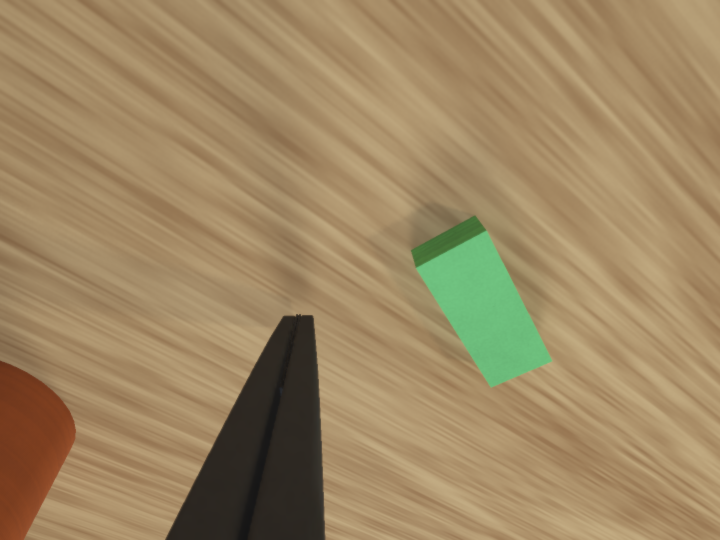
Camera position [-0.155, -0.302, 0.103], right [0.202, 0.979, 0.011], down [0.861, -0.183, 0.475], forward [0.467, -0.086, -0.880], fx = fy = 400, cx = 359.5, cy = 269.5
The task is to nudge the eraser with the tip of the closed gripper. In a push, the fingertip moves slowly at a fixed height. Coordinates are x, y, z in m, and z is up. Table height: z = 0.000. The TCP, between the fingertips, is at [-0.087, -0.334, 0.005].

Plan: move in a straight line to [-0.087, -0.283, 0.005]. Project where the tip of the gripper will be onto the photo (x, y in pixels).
[468, 296]

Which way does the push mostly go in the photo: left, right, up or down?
right

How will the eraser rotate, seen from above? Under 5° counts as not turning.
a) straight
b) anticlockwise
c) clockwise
c

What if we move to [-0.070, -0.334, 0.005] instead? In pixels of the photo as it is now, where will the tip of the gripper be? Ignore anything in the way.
[314, 368]

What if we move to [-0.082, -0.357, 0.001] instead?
[234, 343]
